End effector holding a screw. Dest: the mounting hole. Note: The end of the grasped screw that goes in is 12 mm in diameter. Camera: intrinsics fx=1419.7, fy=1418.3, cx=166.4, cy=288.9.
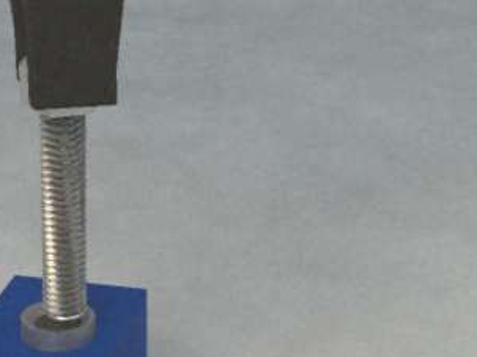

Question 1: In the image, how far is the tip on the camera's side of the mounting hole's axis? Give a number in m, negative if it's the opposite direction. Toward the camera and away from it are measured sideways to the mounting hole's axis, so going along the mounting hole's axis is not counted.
0.0013
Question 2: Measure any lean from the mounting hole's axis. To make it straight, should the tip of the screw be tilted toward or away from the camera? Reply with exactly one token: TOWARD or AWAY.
TOWARD
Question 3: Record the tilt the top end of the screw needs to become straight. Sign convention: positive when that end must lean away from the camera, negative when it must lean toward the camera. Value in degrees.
7°
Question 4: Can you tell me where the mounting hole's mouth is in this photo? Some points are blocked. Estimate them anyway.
(58,316)
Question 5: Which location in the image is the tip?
(64,309)
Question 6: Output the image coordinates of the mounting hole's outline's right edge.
(82,315)
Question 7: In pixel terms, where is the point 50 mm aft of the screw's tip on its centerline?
(63,146)
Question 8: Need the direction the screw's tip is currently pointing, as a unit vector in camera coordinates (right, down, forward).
[-0.03, 0.84, 0.54]
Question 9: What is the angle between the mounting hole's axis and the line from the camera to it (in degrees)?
63 deg
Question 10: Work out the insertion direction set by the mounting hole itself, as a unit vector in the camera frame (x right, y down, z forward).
[-0.01, 0.90, 0.44]
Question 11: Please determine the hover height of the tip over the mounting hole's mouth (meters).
0.0027 m
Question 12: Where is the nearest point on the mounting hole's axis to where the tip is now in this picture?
(57,307)
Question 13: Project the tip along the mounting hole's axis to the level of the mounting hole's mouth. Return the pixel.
(65,318)
